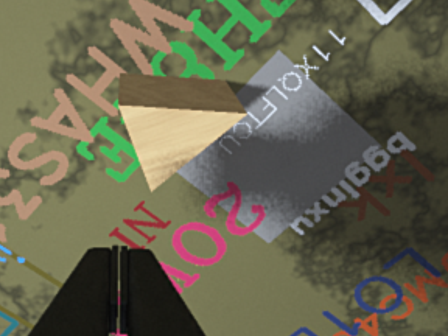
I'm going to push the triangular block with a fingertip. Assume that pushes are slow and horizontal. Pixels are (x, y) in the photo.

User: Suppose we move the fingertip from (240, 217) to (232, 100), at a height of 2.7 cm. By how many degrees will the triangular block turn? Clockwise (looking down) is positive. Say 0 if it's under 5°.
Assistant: -31
